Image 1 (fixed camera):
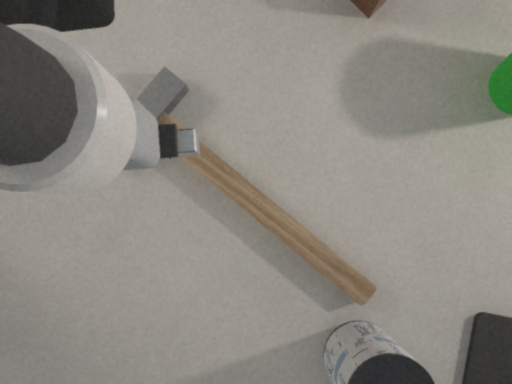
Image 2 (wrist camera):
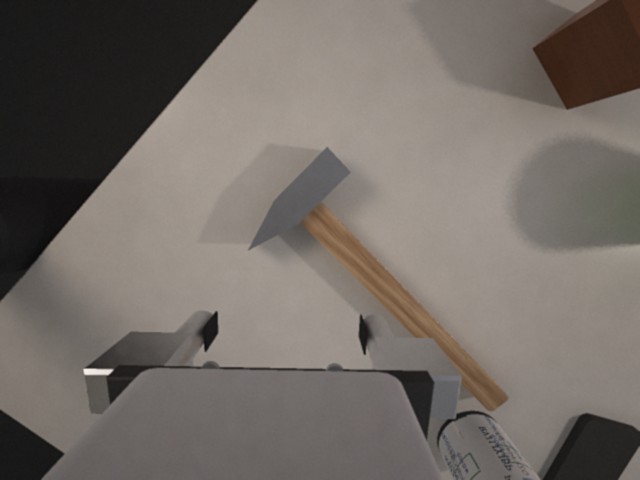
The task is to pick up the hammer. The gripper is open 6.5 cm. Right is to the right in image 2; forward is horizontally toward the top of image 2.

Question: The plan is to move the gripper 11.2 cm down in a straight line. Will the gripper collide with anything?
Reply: Yes
